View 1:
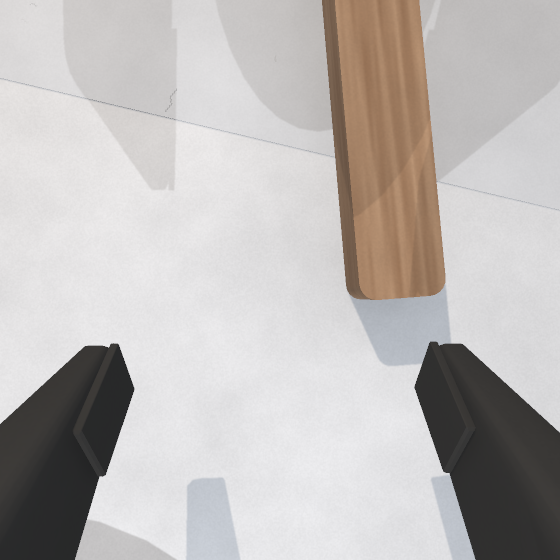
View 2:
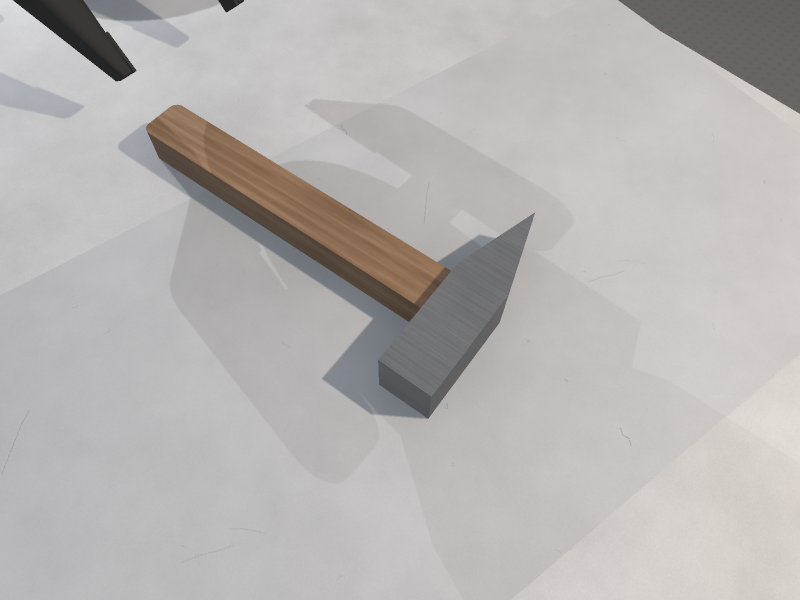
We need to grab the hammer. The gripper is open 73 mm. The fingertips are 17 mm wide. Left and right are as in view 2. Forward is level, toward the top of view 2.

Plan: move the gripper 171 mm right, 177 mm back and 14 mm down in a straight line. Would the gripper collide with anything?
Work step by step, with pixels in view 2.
Path of the gripper's tip: [183, 40] to [500, 326]
Height above the table: 41 mm to 27 mm
After 216 mm, a finger hits the hammer at [400, 334].
Answer: Yes
